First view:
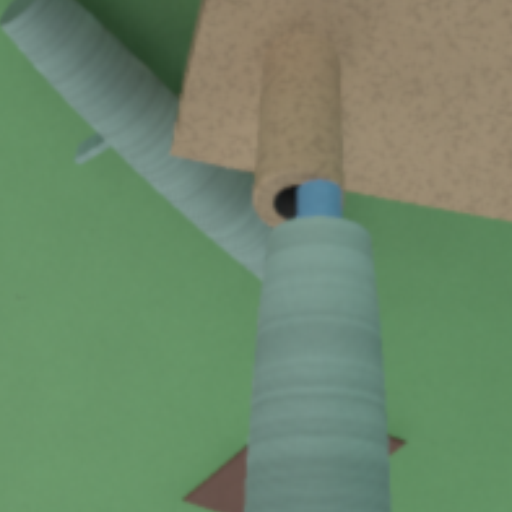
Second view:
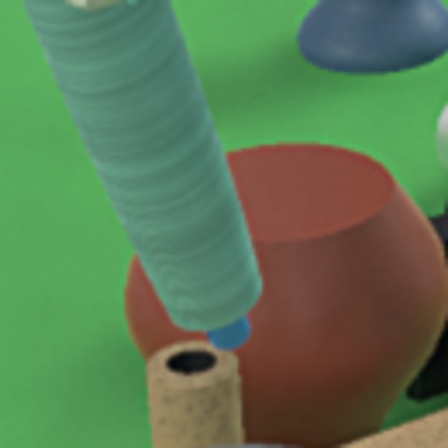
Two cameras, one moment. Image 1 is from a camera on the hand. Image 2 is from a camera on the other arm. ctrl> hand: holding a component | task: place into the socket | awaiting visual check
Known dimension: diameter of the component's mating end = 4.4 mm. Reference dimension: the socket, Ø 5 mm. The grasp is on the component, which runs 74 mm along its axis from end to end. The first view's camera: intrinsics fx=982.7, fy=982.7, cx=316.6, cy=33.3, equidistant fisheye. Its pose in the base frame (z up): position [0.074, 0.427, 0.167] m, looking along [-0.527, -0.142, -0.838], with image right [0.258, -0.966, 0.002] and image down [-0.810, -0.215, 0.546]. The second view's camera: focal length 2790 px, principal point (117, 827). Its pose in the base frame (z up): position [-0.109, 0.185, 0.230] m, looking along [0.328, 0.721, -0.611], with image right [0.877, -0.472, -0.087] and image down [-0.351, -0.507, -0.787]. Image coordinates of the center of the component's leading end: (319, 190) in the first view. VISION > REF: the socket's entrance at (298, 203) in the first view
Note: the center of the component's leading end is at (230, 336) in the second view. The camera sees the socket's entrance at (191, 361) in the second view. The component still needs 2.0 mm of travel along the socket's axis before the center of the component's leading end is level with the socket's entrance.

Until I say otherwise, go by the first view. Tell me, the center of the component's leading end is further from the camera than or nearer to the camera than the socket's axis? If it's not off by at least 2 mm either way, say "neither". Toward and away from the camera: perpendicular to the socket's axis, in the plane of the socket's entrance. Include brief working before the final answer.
The first view: tip at (319, 190), socket at (298, 203)
The second view: tip at (230, 336), socket at (191, 361)
Let g be the gap along the axis, d the offset away from the first view's camera, and s the offset to the right in the first view
s ≈ 2.1 mm
In the first view it looks -1.4 mm out along the axis: 0.68 g + 0.73 d - 0.01 s = -1.4
In the second view it looks 2.2 mm out along the axis: 0.88 g - 0.32 d - 0.36 s = 2.2
Solving: g = 2.0 mm, d = -3.7 mm
So: nearer
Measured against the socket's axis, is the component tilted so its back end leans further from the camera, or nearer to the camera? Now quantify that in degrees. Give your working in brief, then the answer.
If it were straight, the component would be seen about 42° from end-on
It's seen about 61° from end-on
Its back end leans 61 - 42 = 19° further from the camera, so its tip points nearer to the camera
So: further, 19°
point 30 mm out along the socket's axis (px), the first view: (294, 453)
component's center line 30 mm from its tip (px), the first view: (318, 493)
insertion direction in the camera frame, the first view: [0.00, -0.55, 0.84]
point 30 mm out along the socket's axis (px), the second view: (169, 82)
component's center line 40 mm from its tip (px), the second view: (102, 17)
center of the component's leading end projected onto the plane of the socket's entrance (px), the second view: (231, 353)
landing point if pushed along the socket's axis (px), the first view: (319, 176)
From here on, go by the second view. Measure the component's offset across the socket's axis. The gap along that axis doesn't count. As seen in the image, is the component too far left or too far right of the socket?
Too far right
